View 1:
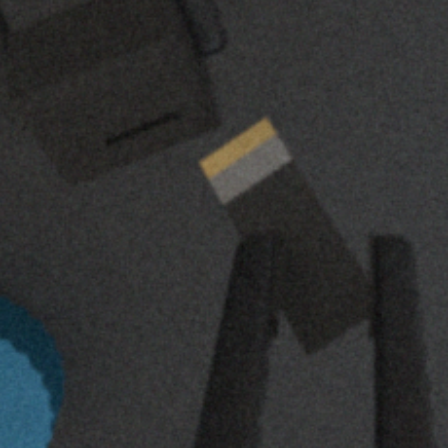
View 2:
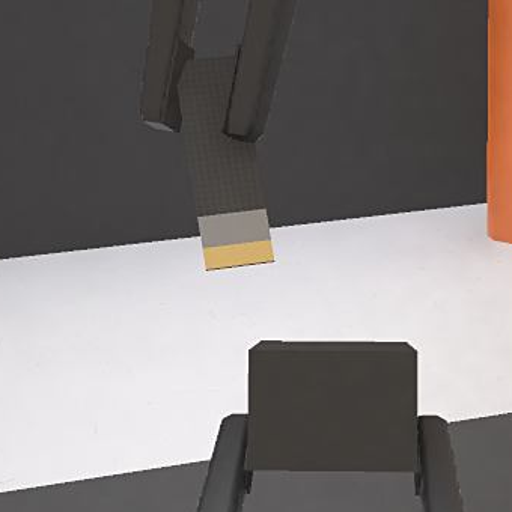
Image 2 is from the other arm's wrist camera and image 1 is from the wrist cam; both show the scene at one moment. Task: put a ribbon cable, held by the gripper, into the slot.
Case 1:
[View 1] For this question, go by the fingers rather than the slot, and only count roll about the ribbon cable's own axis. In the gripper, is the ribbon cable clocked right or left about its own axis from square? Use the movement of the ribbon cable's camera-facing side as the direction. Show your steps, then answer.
Across its tip, its midline runs from [200, 163] to [267, 119]
Square in the fingers, that would run from [195, 153] to [271, 130]
So it's rolled about 23° left
Final answer: Left
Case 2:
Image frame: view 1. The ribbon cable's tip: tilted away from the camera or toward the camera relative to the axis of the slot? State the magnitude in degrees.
Toward, 4°
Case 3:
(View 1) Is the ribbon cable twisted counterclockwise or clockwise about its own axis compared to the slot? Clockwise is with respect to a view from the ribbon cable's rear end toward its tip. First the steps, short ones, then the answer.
Across its tip, its midline runs from [200, 163] to [267, 119]
Matched to the slot, that would run from [198, 161] to [268, 122]
So it's rolled about 7° counterclockwise
Final answer: Counterclockwise
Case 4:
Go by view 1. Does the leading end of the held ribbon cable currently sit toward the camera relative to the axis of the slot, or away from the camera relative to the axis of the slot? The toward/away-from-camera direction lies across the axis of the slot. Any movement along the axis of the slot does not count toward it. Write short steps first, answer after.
View 1: tip at [233, 141], slot at [144, 129]
View 2: tip at [240, 265], slot at [320, 349]
Let g be the gap along the axis, d the offset away from view 1's camera, and s the offset to the right in view 1
s ≈ 13.5 mm
In view 1 it looks 3.6 mm out along the axis: 0.6 g + 0.8 d - 0.05 s = 3.6
In view 2 it looks 14.8 mm out along the axis: 0.99 g - 0.12 d - 0.04 s = 14.8
Solving: g = 14.8 mm, d = -5.8 mm
Final answer: Toward
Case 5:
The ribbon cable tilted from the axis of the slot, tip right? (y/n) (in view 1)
No
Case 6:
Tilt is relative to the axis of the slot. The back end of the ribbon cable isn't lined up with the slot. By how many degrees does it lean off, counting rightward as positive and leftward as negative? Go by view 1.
+12°
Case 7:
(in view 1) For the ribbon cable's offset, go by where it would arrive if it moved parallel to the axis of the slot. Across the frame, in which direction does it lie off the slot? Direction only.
right
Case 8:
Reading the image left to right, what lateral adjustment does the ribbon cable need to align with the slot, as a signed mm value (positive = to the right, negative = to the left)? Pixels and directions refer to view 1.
-13.5 mm
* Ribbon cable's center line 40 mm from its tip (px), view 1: [343, 326]
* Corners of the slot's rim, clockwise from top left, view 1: [105, 140], [178, 111], [182, 117], [109, 146]
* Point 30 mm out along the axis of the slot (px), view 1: [163, 252]
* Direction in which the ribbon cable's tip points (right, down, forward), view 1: [-0.45, -0.69, 0.57]
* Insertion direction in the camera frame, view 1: [-0.26, -0.69, 0.67]
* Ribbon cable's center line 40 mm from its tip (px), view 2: [207, 63]
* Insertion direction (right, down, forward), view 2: [-0.01, 1.00, -0.01]
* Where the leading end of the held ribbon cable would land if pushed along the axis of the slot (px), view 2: [239, 347]
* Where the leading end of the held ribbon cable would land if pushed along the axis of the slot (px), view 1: [220, 86]
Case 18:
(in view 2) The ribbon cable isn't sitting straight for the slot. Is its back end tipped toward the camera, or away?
Away
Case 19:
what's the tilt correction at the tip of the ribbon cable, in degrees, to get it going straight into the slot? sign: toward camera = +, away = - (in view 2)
-8°
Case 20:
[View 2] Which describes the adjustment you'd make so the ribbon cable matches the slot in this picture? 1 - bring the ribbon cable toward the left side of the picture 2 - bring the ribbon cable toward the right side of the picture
2
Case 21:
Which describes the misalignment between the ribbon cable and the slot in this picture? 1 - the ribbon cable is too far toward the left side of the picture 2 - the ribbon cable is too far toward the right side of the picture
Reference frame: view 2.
1
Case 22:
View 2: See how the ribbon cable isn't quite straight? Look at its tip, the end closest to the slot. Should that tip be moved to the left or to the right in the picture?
Left
